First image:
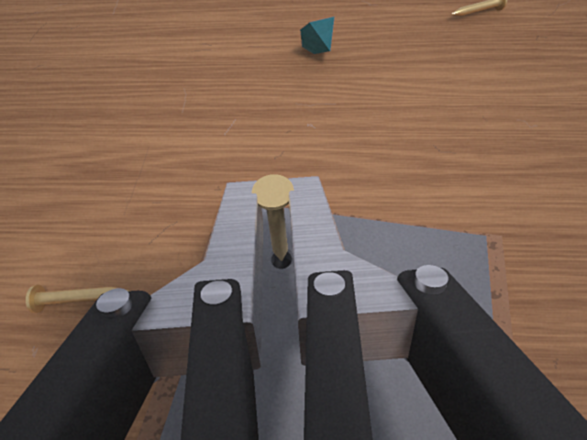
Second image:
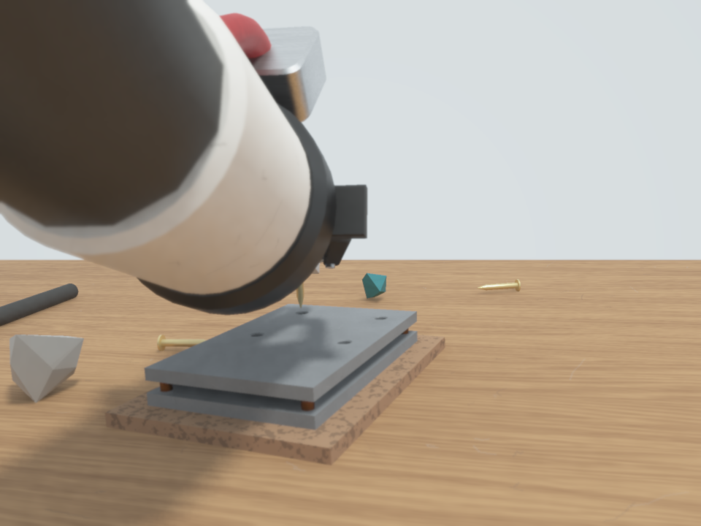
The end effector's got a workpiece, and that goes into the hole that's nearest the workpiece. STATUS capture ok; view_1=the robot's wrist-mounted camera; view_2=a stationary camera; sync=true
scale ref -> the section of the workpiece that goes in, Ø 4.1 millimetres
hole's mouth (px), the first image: (281, 258)
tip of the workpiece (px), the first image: (281, 260)
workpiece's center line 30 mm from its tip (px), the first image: (273, 192)
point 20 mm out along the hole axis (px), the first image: (276, 220)
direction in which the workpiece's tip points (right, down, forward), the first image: [0.04, 0.57, 0.82]
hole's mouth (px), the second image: (301, 312)
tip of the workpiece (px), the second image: (300, 307)
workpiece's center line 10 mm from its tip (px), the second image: (300, 288)
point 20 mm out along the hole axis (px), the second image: (299, 275)
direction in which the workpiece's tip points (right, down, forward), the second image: [0.03, 0.99, 0.13]
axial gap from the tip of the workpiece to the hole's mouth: 3.2 mm
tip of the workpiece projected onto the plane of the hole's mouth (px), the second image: (301, 313)
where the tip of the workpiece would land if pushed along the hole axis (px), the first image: (282, 265)

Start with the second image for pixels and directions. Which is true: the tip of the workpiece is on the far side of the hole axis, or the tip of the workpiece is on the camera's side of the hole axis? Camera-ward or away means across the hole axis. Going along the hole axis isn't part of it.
camera's side

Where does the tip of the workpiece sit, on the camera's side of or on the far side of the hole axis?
camera's side

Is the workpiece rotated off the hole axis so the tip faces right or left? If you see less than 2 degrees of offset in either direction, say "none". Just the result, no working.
none

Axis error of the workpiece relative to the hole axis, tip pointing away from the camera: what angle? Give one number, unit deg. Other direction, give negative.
-1.4
